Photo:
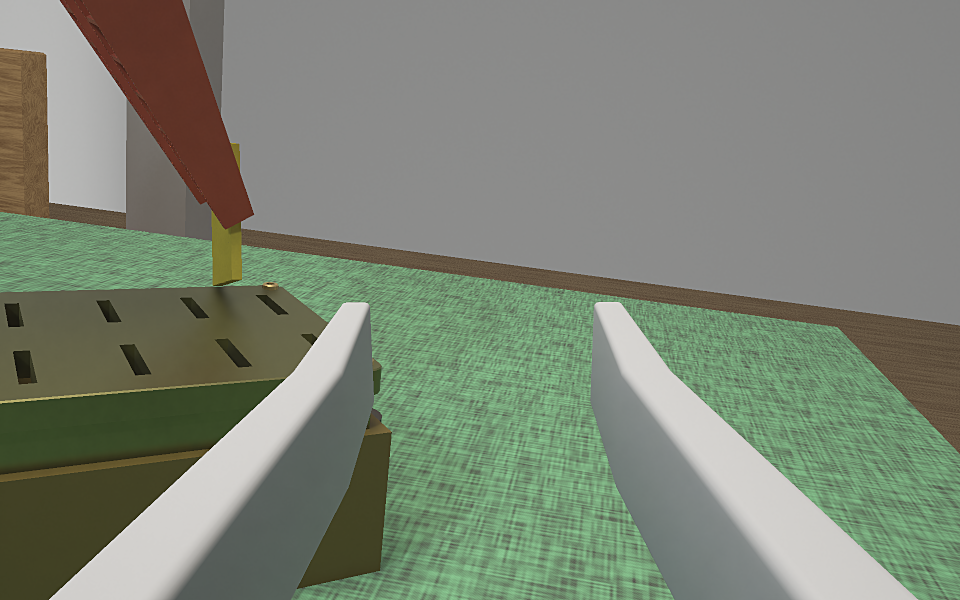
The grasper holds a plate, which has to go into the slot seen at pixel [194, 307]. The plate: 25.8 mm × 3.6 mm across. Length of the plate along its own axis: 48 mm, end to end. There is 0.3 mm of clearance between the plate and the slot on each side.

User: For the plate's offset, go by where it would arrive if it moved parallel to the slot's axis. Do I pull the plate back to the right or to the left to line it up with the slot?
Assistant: left
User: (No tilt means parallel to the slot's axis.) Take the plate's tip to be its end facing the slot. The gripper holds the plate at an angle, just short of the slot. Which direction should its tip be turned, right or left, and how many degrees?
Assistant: Left, 2 degrees
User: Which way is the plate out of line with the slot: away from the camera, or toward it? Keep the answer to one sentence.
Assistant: It is out of line away from the camera.
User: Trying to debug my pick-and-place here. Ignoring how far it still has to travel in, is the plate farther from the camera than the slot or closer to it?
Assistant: Farther
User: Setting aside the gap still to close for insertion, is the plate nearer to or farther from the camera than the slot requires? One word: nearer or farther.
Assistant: farther
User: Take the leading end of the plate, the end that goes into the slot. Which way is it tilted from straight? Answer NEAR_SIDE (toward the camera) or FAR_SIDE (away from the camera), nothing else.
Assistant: NEAR_SIDE
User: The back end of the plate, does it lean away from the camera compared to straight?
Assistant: Yes
